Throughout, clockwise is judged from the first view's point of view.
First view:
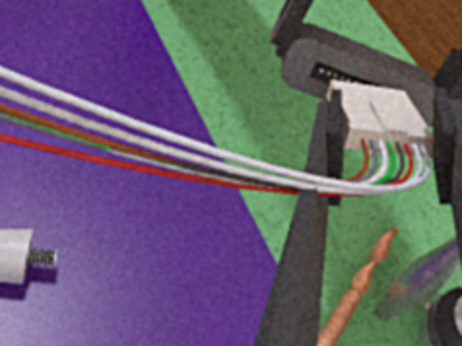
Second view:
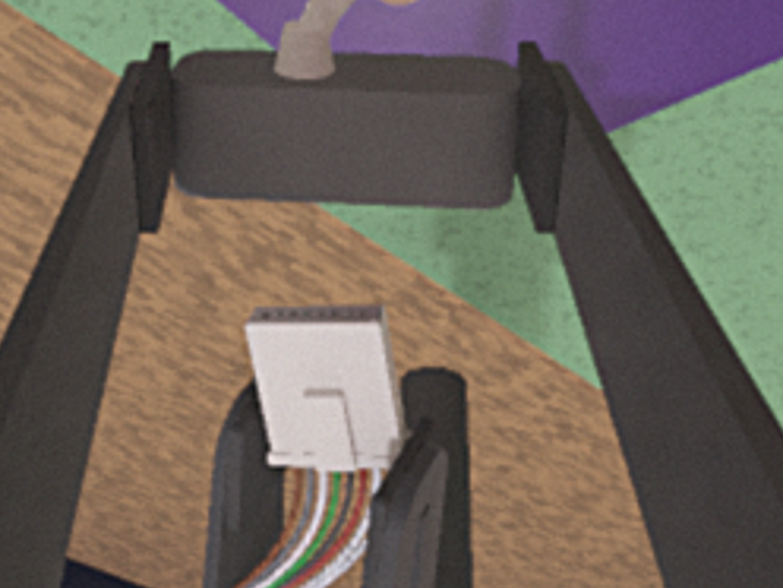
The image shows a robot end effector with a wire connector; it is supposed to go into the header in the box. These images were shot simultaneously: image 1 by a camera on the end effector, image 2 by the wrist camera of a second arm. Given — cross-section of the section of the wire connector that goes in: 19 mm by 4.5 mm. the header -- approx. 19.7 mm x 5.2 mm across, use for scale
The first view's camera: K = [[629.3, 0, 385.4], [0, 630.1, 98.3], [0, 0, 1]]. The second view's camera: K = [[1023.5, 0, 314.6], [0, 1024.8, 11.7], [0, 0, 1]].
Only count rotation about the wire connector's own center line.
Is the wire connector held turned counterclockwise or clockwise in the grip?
clockwise
